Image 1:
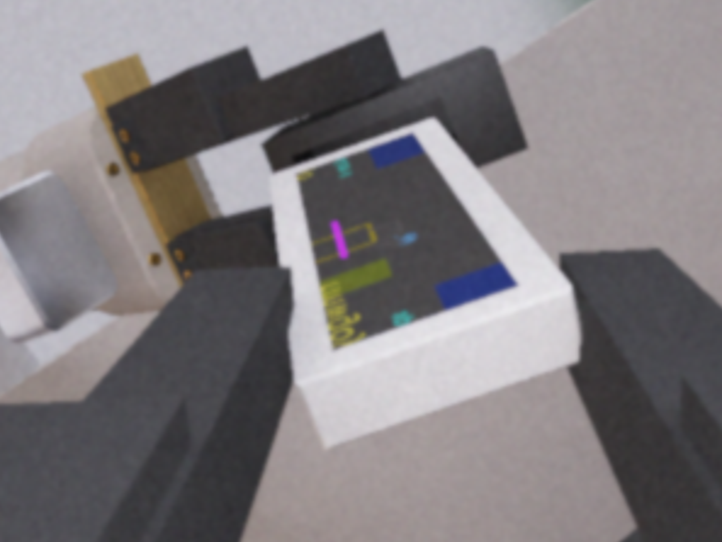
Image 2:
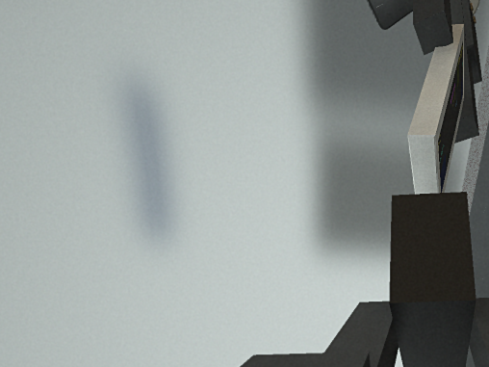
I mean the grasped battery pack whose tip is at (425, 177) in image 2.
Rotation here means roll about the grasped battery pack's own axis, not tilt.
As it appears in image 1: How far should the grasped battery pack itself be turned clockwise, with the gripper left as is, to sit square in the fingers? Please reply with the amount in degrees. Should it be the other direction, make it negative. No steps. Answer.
14.3
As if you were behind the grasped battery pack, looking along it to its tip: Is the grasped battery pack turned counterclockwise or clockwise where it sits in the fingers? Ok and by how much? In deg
14.3° counterclockwise
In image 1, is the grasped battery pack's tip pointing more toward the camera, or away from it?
away
